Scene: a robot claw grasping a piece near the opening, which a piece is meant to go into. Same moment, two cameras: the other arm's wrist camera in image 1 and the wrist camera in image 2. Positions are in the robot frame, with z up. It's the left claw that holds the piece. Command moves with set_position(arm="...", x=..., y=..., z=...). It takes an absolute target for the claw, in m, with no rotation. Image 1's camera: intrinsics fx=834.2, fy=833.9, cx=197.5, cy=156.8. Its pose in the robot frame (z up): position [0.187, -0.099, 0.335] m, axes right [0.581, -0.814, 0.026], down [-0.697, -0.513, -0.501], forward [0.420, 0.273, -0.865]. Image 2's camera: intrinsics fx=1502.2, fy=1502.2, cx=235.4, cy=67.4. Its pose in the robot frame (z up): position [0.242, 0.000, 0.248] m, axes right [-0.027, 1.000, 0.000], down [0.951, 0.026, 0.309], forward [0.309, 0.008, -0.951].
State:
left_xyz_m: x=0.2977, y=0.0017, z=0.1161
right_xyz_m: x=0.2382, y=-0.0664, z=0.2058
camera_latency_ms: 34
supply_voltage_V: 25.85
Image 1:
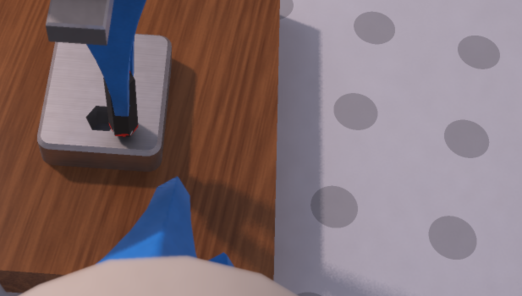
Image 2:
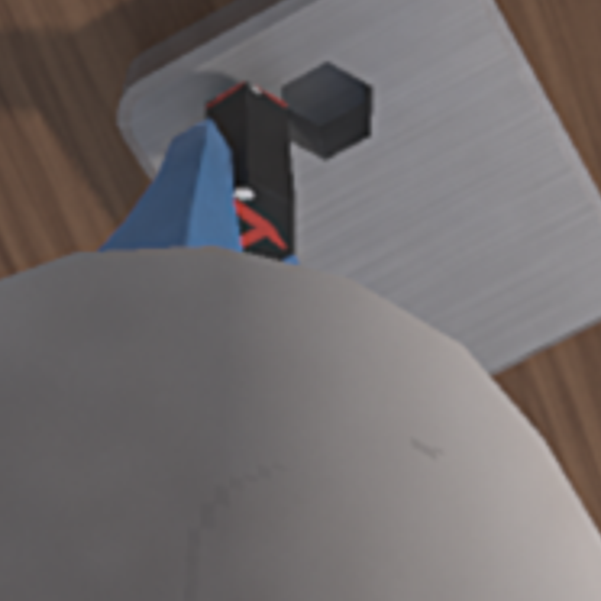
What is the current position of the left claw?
x=0.2977, y=0.0017, z=0.1161

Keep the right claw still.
set_position(arm="right", x=0.2382, y=-0.0664, z=0.2058)
